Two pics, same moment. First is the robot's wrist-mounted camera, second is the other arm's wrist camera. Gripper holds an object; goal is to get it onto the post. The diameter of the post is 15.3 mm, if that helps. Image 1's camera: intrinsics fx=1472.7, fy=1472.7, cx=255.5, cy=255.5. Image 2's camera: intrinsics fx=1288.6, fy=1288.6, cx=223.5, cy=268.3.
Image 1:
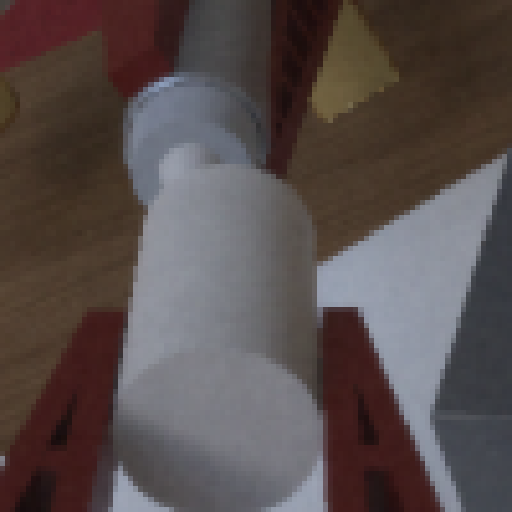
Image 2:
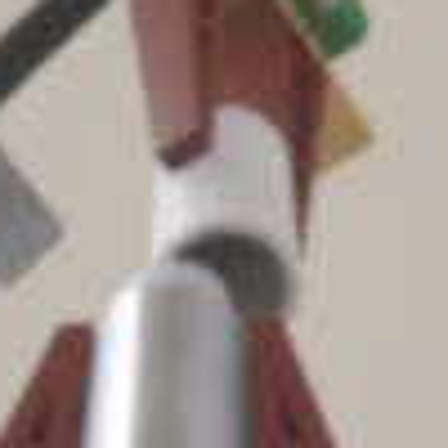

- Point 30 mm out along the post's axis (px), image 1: (172, 344)
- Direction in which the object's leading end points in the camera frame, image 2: [0.01, 0.50, -0.87]
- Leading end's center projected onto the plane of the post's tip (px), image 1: (229, 232)
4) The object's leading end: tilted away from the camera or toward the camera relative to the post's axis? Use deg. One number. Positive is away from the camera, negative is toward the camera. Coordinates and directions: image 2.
0
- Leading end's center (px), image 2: (225, 288)
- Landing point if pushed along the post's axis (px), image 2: (225, 294)
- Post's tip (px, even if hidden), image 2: (175, 288)
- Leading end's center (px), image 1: (228, 239)
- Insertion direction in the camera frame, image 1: [0.01, -0.50, 0.87]
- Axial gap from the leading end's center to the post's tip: 1.6 mm
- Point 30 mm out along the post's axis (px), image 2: (180, 182)
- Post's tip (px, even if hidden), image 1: (189, 195)
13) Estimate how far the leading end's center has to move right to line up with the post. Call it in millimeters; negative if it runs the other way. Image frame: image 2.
-6.4
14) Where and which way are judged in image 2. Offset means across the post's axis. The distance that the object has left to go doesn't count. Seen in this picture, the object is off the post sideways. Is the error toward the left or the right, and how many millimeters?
Toward the right, 6.4 mm
